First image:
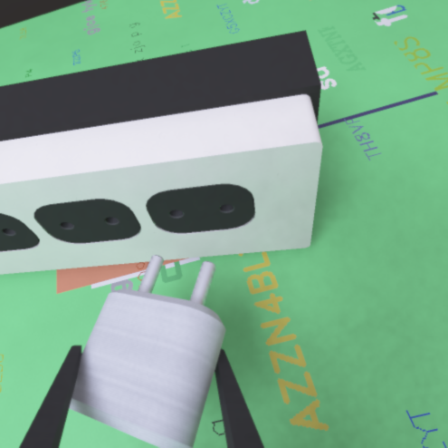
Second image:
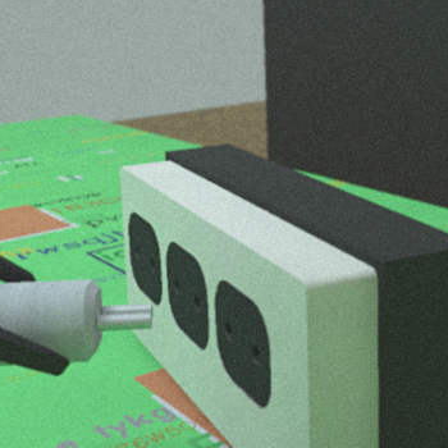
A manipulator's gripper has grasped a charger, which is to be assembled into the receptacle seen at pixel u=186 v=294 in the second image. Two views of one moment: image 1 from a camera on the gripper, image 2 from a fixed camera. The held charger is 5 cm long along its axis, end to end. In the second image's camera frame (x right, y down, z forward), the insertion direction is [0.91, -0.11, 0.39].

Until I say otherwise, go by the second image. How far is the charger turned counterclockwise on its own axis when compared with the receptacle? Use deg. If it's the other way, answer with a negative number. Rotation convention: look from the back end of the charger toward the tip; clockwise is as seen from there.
13

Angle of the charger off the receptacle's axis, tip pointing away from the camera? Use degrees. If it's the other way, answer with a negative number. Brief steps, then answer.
If it were straight, the charger would be seen about 74° from end-on
It's seen about 91° from end-on
Its back end leans 91 - 74 = 17° away from the camera, so its tip points toward the camera
=> -17

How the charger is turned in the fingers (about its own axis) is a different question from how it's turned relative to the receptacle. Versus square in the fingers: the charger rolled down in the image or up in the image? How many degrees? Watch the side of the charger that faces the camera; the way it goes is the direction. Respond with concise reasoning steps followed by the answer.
Across its tip, its midline runs from (152, 308) to (152, 323)
Square in the fingers, that would run from (152, 309) to (152, 321)
So it's rolled about 30° up in the image
=> up, 30 degrees

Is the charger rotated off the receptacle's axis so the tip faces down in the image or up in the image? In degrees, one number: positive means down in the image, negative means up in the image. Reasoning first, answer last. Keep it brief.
Tip at (152, 315)
30 mm back along its center line: (44, 320)
If it were straight, that would be at (46, 336)
The difference has a component of 15.2 px up in the image
At about 3.7 px/mm, that's 15.2 / 3.7 = 4.1 mm
Its back end leans asin(4.1 / 30) = 8° that way, so its tip points down in the image
=> 8

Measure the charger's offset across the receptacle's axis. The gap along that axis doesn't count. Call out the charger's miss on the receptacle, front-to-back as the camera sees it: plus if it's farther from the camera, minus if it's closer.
-41.5 mm

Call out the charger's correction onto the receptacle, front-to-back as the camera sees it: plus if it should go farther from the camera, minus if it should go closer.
+41.5 mm
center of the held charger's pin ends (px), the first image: (183, 260)
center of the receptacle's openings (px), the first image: (88, 223)
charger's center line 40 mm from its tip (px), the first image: (135, 391)
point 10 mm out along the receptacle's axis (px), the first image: (85, 246)
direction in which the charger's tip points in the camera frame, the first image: [0.33, -0.81, 0.48]
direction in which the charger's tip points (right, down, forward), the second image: [1.00, -0.03, 0.08]
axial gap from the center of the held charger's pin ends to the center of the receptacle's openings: 24.9 mm
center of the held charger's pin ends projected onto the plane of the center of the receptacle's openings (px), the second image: (233, 300)
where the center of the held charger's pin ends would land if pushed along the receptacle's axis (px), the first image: (183, 195)

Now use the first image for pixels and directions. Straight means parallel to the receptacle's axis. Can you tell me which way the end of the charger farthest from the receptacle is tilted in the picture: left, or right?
Left

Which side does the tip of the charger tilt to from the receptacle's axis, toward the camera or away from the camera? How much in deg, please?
toward, 6 degrees

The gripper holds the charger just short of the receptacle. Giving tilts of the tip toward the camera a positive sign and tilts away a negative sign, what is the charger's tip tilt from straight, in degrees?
+6°

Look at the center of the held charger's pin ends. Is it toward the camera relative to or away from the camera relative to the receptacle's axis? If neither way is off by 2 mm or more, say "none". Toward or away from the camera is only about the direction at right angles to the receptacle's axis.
toward
